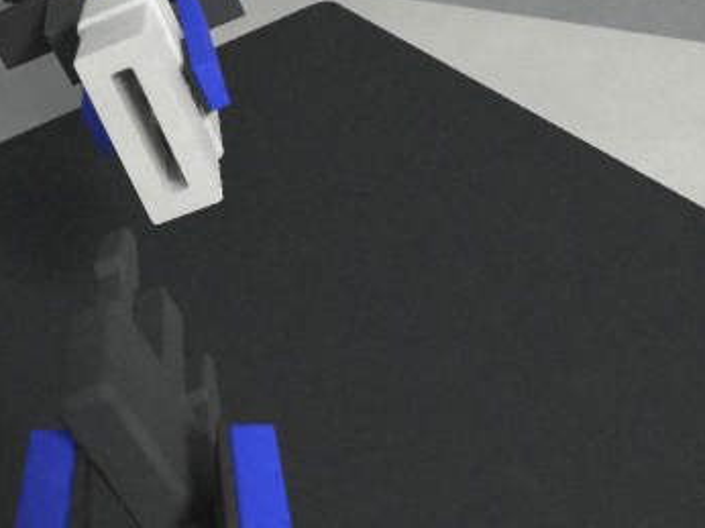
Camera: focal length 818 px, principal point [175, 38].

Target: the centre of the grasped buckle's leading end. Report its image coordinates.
[160, 304]
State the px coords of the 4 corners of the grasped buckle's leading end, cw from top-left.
[100, 238], [127, 226], [215, 365], [190, 376]
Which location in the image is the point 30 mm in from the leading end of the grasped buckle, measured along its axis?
[158, 477]
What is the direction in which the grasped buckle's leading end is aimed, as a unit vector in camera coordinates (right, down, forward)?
[-0.01, -0.35, 0.94]
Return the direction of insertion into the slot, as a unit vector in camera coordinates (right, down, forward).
[-0.01, -0.35, 0.94]
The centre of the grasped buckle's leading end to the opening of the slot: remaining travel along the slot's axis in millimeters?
62 mm
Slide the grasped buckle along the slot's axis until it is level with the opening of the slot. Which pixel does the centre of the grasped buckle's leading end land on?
[161, 119]
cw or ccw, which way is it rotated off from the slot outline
ccw
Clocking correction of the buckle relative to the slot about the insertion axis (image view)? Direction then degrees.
CW 4 deg
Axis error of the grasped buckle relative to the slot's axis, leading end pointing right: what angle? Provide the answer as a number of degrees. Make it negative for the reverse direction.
0
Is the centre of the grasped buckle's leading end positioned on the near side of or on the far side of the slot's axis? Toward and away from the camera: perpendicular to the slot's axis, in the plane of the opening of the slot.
Near side
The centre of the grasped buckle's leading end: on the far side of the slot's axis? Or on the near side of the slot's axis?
Near side
